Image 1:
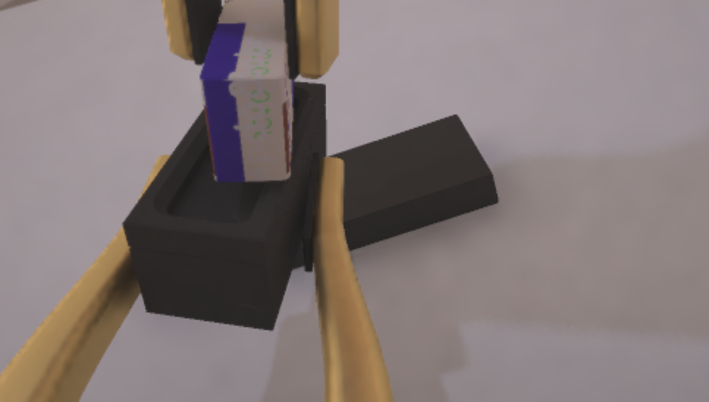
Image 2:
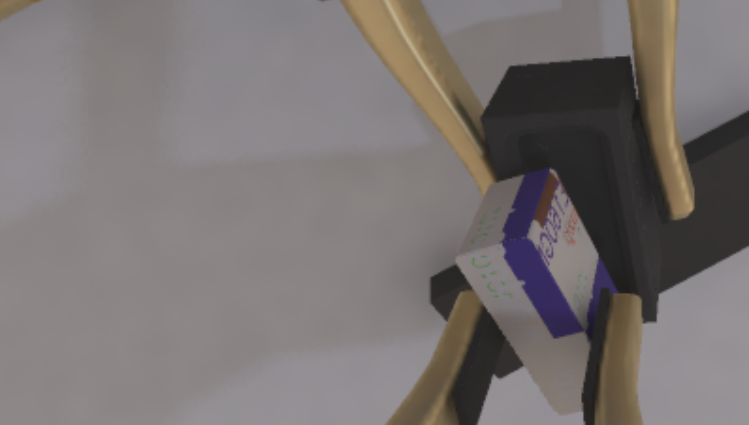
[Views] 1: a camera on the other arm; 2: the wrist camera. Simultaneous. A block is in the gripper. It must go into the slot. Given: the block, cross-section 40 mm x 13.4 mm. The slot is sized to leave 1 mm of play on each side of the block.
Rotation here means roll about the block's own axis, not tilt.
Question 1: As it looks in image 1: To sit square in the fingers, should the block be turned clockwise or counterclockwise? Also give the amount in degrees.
20 degrees clockwise
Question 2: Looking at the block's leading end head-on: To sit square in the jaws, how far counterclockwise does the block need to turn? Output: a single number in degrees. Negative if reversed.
20
